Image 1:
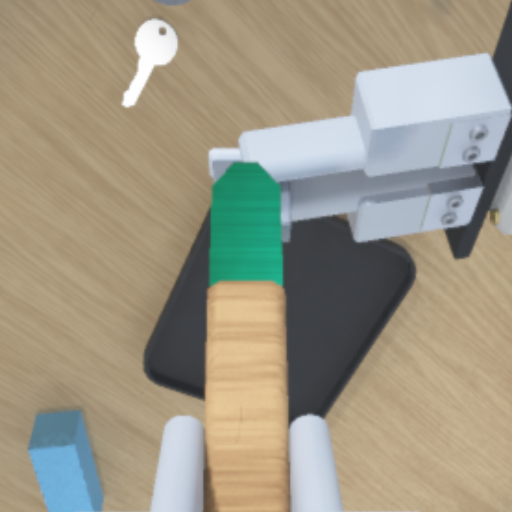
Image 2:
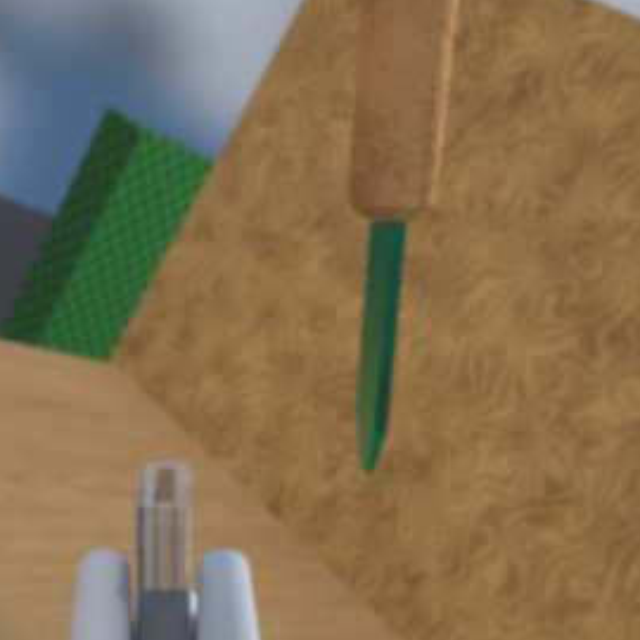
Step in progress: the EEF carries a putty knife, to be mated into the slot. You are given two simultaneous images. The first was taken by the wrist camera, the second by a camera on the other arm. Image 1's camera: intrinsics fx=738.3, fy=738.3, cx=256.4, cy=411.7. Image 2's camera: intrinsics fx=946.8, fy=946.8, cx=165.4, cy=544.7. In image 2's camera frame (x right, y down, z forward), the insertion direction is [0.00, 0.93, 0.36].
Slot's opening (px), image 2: x=165, y=483
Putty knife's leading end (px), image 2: x=366, y=468
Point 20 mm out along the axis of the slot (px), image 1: x=250, y=292
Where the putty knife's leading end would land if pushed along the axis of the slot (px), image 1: x=246, y=155
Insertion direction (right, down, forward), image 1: [0.00, -0.92, 0.40]

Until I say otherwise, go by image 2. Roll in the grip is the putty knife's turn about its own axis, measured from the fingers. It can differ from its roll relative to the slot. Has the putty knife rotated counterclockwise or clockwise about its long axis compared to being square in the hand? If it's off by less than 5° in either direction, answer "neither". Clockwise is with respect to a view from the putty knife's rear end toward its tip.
neither

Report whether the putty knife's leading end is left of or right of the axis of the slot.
Right

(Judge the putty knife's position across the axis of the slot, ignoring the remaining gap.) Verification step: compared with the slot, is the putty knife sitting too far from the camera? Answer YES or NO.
YES

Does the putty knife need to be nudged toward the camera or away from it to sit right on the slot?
Toward it
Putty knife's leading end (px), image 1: x=245, y=162
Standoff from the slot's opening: 2 mm
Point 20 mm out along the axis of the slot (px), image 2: x=165, y=353
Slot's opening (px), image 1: x=251, y=233
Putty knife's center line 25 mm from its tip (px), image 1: x=246, y=246
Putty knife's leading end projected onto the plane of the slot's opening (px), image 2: x=364, y=483

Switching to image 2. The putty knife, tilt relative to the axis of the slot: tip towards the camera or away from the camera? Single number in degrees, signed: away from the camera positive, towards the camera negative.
1

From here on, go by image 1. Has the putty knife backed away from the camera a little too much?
No

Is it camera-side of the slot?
Yes.

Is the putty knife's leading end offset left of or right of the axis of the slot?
Left
